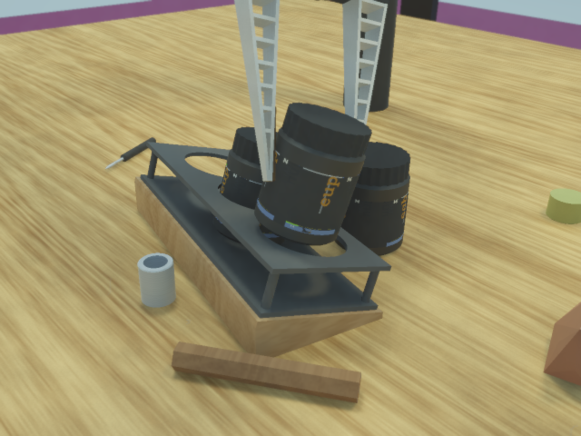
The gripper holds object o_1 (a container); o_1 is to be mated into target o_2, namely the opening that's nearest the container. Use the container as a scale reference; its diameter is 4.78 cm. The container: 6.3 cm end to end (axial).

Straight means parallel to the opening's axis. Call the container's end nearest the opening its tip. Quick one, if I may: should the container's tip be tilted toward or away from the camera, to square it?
Toward
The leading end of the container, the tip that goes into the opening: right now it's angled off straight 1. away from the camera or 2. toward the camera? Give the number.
1
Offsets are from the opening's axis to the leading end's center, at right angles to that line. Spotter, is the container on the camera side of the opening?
Yes
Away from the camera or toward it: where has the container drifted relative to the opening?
Toward it
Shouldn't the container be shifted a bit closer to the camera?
No
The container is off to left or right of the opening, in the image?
Left
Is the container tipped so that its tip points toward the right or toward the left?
Its tip points toward the left.
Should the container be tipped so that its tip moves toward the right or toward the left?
Its tip should move toward the right.
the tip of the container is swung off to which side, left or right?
left
